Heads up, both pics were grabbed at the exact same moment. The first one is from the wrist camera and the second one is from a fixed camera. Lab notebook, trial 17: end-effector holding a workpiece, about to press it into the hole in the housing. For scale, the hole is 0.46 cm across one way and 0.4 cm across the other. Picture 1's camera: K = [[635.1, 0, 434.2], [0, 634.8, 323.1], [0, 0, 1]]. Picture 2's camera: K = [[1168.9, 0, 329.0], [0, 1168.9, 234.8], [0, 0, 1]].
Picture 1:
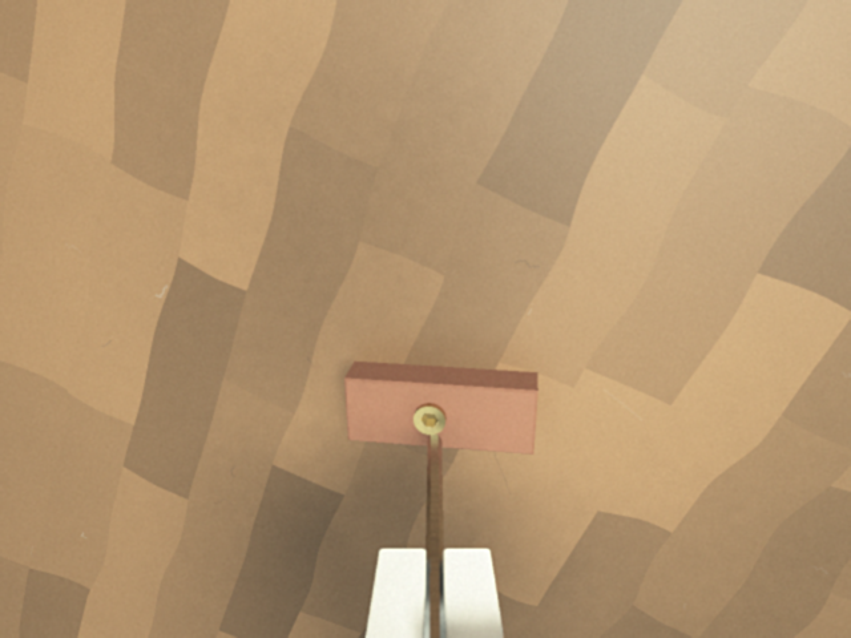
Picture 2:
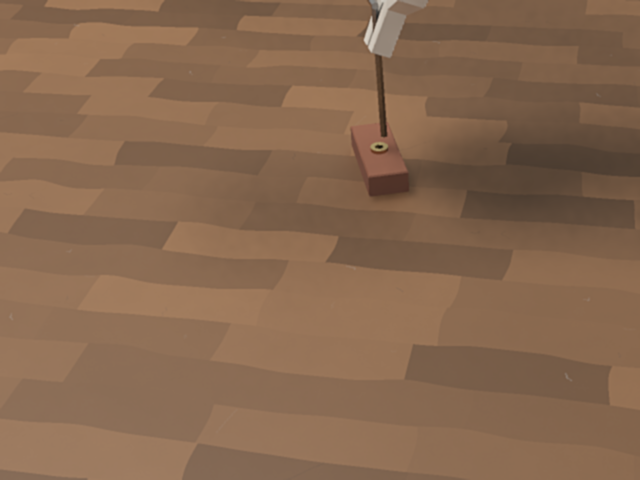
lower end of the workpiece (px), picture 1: (434, 439)
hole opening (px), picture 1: (429, 420)
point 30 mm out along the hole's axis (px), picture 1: (409, 489)
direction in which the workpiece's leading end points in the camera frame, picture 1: [0.00, -0.37, 0.93]
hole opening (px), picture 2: (379, 146)
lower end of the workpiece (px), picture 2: (384, 136)
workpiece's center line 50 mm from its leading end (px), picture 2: (377, 37)
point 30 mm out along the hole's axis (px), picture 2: (376, 91)
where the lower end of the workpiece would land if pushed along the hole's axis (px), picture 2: (384, 143)
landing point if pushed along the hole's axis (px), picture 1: (436, 430)
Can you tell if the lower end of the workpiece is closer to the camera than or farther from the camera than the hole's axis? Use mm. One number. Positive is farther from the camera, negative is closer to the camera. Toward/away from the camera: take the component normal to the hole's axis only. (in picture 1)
2.4
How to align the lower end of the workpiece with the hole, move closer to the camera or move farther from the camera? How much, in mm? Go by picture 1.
closer, 2.4 mm
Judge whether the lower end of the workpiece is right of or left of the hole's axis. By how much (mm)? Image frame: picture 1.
right, 2.6 mm
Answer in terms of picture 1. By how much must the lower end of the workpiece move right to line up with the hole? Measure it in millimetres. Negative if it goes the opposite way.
-2.6
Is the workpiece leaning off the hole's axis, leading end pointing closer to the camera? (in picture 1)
no
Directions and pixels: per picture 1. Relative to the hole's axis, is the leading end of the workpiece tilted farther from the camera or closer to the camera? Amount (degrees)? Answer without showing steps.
farther, 2 degrees
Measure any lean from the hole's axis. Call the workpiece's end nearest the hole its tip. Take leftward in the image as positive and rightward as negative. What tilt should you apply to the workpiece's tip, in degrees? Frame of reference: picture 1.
-8°
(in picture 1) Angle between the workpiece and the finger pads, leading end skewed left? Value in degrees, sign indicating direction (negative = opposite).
0
